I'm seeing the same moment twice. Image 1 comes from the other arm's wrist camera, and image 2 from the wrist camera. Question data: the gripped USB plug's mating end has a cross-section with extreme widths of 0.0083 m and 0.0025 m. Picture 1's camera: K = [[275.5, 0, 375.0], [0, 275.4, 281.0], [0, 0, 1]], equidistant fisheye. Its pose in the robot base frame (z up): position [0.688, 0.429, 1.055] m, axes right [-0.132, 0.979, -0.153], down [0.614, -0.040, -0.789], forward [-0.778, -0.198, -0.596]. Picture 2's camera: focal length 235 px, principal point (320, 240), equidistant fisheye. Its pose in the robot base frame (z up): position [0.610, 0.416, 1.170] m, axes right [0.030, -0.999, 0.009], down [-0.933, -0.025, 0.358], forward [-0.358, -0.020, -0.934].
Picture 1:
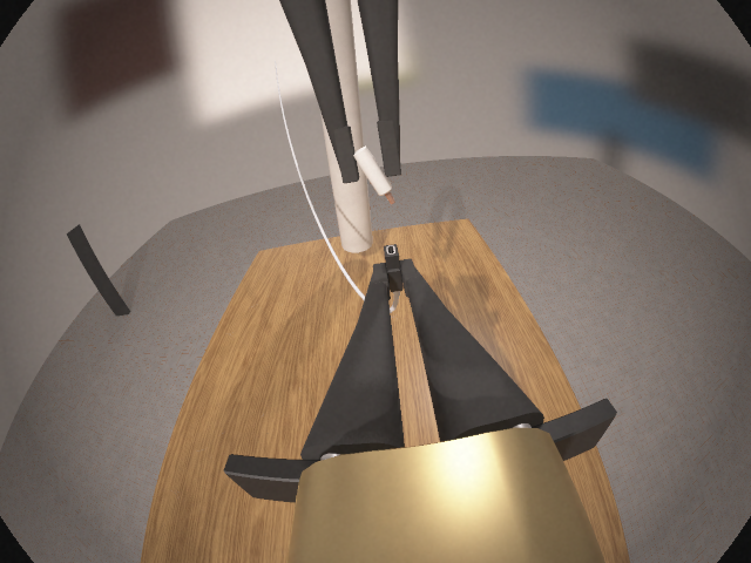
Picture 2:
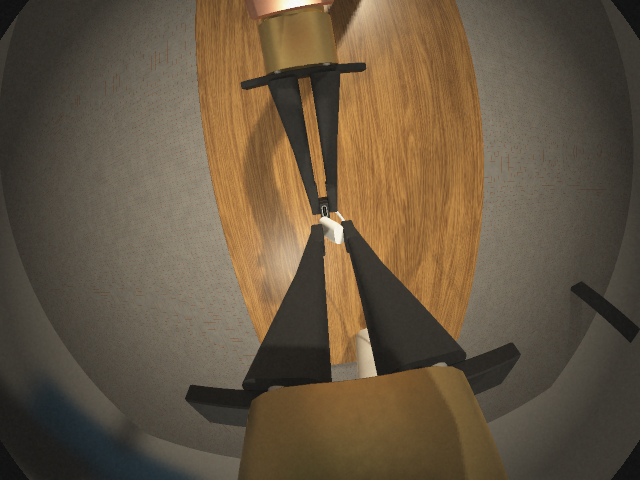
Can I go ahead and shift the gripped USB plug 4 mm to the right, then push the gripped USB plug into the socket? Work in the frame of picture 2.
Not yet. Swing the gripped USB plug's back end 23 degrees to the left and 4 degrees further from the camera, pivoting on its tip. Then make that move, and guide it straight in.
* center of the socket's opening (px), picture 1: (390, 249)
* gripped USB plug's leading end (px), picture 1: (392, 201)
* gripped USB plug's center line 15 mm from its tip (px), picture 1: (376, 176)
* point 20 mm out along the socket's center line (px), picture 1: (385, 214)
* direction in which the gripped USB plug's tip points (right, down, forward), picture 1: [0.52, 0.69, 0.51]
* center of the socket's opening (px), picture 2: (324, 211)
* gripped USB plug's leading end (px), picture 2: (320, 223)
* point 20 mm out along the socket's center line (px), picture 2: (325, 219)
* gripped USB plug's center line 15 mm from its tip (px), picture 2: (329, 228)
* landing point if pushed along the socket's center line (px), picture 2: (319, 212)
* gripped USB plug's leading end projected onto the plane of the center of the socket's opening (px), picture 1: (398, 248)
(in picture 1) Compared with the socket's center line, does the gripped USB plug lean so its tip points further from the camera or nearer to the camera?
further
